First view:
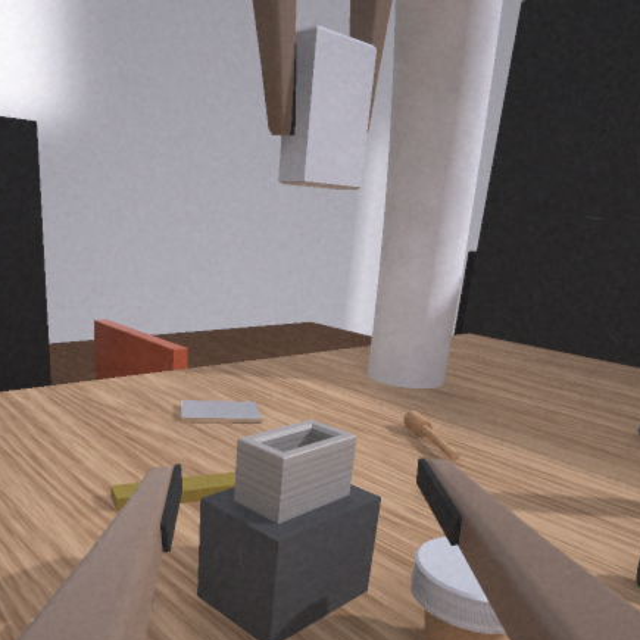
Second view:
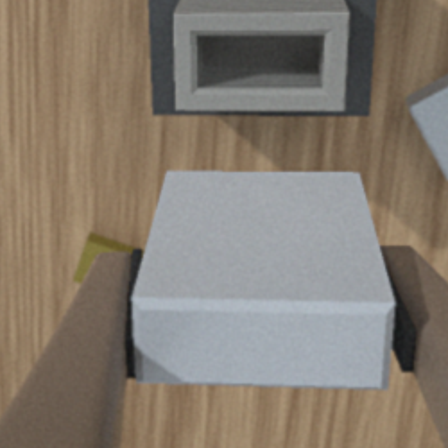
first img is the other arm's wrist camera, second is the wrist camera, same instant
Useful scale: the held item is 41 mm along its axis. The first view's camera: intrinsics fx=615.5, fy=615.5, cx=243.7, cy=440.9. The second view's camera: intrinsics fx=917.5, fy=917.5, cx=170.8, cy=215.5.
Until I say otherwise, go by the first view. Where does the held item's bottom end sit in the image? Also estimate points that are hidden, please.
(320, 187)
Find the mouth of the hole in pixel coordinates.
(298, 436)
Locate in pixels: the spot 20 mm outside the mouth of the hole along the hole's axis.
(303, 384)
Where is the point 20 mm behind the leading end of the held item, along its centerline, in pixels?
(326, 116)
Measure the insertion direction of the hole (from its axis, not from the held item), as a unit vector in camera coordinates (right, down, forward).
[-0.06, 0.94, 0.35]
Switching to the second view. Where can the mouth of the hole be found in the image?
(259, 63)
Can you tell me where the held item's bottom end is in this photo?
(261, 203)
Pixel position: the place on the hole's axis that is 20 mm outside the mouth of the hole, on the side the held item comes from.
(259, 86)
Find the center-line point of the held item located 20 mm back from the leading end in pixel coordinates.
(261, 263)
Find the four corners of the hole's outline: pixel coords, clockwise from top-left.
(196, 36), (325, 35), (323, 90), (196, 90)
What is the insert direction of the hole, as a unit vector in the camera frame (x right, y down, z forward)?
[0.10, -0.40, 0.91]
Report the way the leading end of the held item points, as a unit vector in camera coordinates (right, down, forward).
[0.09, -0.39, 0.92]
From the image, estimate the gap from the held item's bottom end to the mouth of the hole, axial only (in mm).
85
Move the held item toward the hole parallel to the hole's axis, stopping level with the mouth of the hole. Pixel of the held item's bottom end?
(263, 62)
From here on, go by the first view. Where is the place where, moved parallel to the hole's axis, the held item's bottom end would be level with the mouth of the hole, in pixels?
(297, 437)
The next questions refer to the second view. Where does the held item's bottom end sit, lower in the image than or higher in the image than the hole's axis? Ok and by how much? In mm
0 mm
